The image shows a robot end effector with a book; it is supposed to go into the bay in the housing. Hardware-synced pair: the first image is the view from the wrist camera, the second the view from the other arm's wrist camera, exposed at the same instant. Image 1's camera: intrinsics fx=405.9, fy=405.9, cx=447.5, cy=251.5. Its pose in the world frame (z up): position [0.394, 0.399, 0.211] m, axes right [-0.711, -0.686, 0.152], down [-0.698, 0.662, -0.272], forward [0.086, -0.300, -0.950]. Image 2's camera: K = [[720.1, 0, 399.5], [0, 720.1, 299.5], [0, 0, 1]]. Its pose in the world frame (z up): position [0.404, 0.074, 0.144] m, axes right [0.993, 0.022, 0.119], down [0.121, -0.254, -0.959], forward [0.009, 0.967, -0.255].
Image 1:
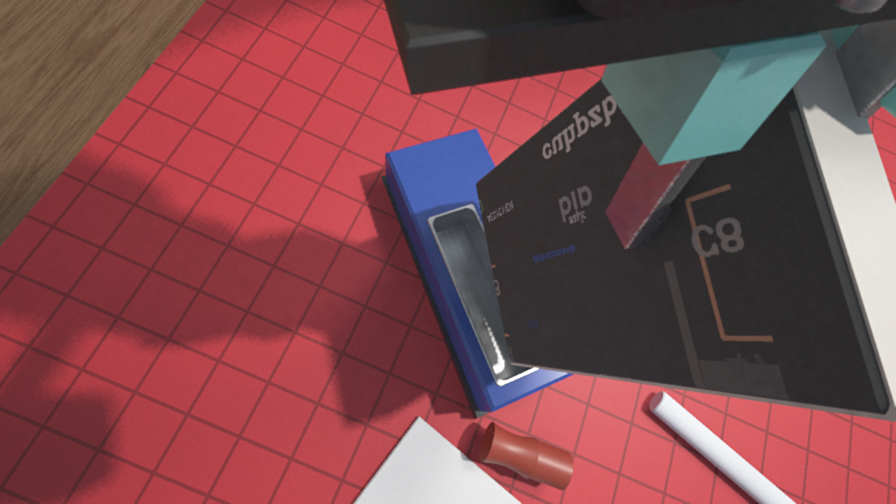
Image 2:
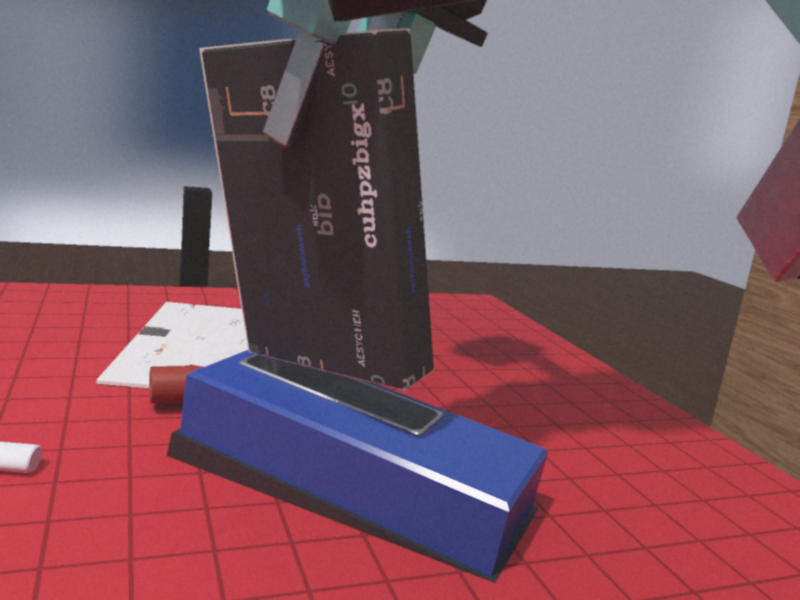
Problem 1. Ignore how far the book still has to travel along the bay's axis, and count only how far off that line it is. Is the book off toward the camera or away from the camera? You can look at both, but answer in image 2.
toward the camera
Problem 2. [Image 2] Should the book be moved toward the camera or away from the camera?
away from the camera
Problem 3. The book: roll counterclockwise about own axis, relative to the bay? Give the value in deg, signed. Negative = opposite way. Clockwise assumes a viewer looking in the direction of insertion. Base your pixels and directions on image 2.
-9
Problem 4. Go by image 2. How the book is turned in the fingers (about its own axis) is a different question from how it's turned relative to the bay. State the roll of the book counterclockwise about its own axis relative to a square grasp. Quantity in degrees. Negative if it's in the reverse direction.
-2
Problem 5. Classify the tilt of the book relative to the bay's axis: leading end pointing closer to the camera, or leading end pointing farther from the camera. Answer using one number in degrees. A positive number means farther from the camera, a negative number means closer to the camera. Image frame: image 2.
+2
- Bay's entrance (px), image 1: (484, 288)
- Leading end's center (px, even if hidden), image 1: (511, 267)
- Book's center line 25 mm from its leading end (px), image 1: (543, 257)
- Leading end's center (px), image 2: (337, 361)
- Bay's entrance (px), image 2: (339, 386)
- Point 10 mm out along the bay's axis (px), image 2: (344, 363)
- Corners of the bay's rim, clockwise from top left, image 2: (242, 361), (273, 348), (440, 412), (418, 432)
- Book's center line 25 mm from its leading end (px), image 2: (329, 299)
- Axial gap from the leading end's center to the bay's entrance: 14 mm
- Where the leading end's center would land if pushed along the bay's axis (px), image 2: (330, 395)
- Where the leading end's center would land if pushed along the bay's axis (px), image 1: (502, 277)
